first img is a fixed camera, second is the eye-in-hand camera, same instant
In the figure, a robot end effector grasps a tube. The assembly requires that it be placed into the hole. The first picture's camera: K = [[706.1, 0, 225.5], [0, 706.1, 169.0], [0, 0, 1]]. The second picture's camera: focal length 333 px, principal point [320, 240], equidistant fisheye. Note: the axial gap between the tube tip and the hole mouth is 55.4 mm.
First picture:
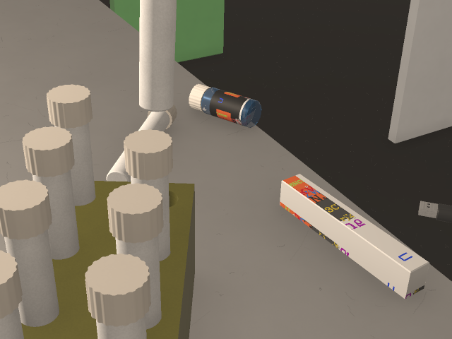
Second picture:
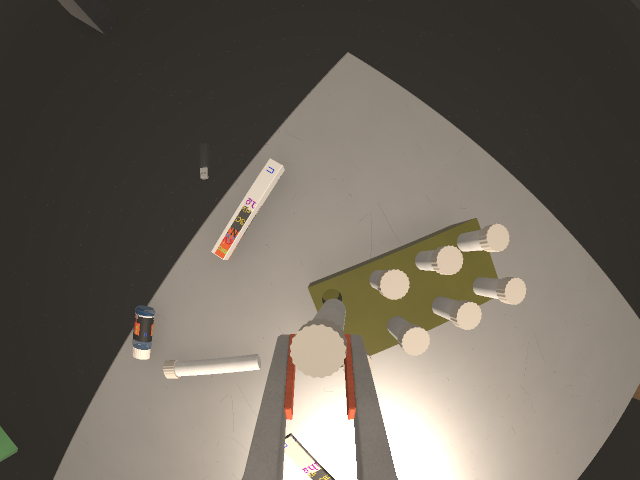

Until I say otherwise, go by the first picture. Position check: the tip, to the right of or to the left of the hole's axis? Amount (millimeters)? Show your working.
Tip at [156, 105], hole at [161, 199]
Gap along the axis ≈ 55.4 mm
Pushed straight in, it lands at [159, 197]
Its miss has a component of 2.4 px to the left
Scale that way ≈ 1.86 px/mm
Offset = 2.4 / 1.86 = 1.3 mm
So: Left, 1.3 mm
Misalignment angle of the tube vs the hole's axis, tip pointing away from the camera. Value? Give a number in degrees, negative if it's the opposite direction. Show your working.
Tip at [156, 105]
50 mm back along its center line: [158, 6]
If it were straight, that would be at [152, 9]
The difference has a component of 2.9 px further from the camera
At about 0.73 px/mm, that's 2.9 / 0.73 = 4.0 mm
Its back end leans asin(4.0 / 50) = 5° that way, so its tip points nearer to the camera
So: -5
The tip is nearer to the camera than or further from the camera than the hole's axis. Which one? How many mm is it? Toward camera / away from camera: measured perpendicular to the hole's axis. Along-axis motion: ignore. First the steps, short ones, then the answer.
Tip at [156, 105], hole at [161, 199]
Gap along the axis ≈ 55.4 mm
Pushed straight in, it lands at [159, 197]
Its miss has a component of 1.7 px further from the camera
Scale that way ≈ 1.04 px/mm
Offset = 1.7 / 1.04 = 1.6 mm
So: Further, 1.6 mm
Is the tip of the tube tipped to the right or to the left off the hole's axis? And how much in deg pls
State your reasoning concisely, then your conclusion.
Tip at [156, 105]
50 mm back along its center line: [158, 6]
If it were straight, that would be at [152, 9]
The difference has a component of 5.4 px to the right
At about 2.16 px/mm, that's 5.4 / 2.16 = 2.5 mm
Its back end leans asin(2.5 / 50) = 3° that way, so its tip points to the left
So: Left, 3°
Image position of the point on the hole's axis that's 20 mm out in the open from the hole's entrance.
[160, 167]
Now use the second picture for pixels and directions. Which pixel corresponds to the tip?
[333, 310]
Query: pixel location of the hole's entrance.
[332, 299]
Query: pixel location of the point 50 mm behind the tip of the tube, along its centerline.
[328, 323]
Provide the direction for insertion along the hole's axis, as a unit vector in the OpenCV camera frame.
[0.00, 0.06, 1.00]
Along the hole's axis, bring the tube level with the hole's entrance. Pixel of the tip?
[331, 301]
